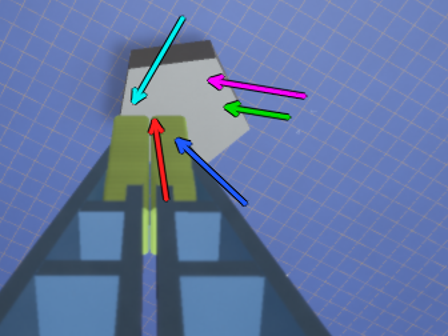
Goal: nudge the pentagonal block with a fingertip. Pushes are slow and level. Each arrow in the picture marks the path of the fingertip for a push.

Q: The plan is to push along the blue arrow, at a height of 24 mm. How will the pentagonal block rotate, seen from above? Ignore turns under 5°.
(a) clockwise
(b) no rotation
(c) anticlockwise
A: a
